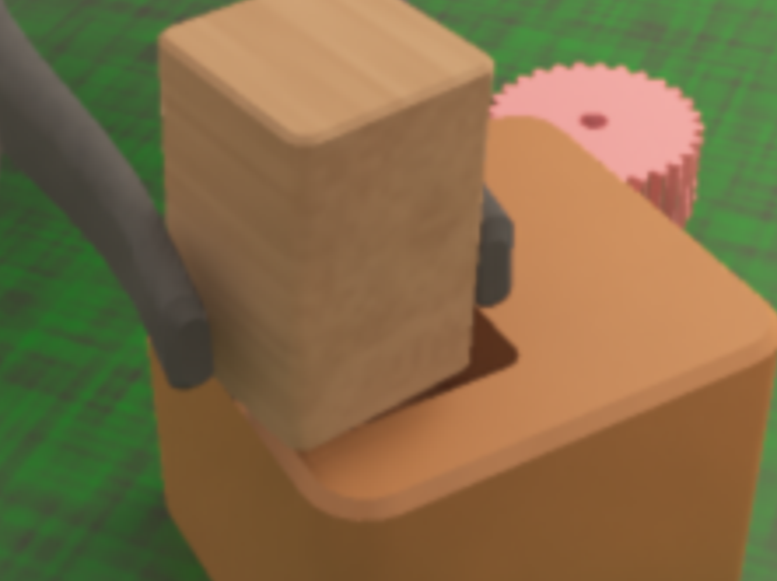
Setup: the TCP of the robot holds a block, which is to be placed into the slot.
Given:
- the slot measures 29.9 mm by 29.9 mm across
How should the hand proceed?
Tilt the block's top 2 deg to the left, pivoting on its leading end. Twist it 9 deg clockwise, as seen from its top. Shift the block 7.3 mm to the right and 6.9 mm away from the viewer. Then guide it straight in.
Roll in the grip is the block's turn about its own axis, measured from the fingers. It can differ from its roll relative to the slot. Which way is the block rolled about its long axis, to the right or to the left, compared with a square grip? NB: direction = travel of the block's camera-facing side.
Right
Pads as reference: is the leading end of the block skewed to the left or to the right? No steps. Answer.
Left
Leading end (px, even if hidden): x=319, y=350
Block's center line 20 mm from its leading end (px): x=321, y=228
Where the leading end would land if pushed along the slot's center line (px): x=320, y=368
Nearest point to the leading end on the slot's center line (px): x=373, y=315
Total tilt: 2 deg
